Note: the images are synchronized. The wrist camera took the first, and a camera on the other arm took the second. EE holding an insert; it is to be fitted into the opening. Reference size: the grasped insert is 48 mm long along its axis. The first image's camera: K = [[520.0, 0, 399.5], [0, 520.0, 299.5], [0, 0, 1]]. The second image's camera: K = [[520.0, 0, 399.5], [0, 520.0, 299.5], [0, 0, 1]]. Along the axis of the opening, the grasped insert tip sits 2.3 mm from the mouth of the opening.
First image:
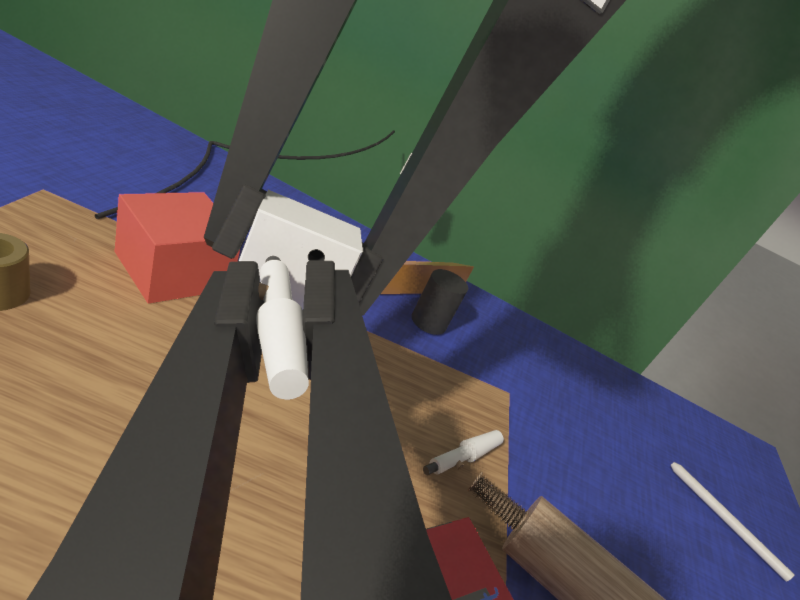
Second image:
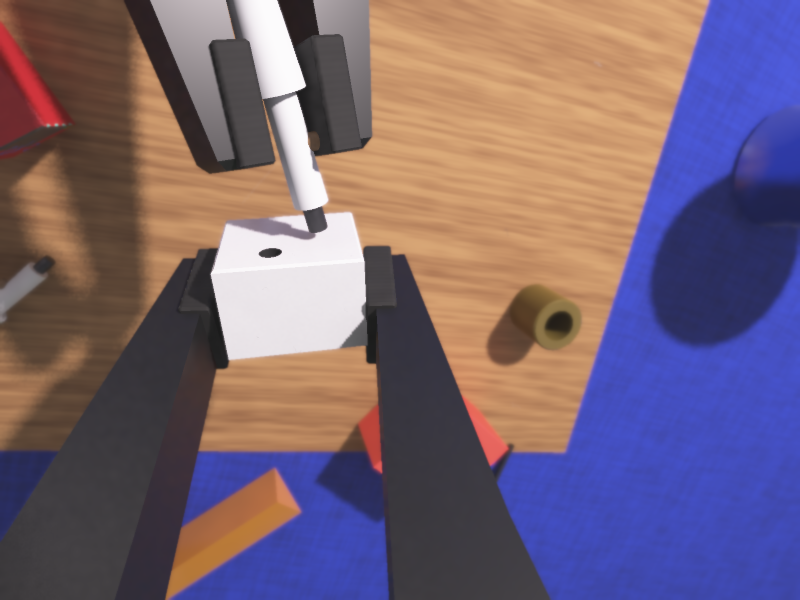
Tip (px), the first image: (273, 262)
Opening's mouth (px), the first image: (316, 257)
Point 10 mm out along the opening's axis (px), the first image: (314, 272)
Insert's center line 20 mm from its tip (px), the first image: (278, 302)
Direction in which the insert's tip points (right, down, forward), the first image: [-0.26, -0.50, 0.82]
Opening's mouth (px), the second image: (270, 252)
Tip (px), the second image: (318, 228)
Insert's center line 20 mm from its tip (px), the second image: (288, 128)
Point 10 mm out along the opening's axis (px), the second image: (263, 203)
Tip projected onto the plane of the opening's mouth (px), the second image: (319, 239)
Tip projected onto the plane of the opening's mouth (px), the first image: (274, 259)
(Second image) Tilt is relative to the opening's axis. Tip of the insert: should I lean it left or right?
Left.
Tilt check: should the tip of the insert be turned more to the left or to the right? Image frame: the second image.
left
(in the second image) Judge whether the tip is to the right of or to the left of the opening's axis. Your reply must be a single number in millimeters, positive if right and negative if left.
9.8
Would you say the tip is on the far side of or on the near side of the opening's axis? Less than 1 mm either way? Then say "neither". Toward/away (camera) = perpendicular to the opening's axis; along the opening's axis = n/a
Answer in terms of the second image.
Far side
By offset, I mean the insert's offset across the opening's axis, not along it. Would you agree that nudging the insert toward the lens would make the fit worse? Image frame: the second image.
No
